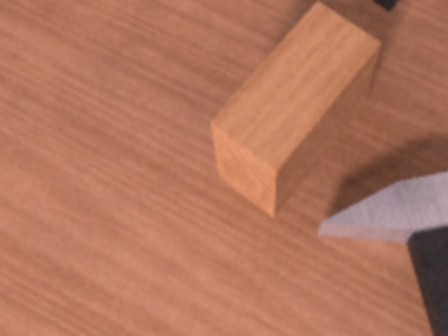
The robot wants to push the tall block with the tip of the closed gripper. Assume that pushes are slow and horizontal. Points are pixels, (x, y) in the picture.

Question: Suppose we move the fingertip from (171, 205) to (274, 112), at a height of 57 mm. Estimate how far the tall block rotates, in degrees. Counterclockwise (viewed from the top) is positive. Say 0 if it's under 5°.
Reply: 0
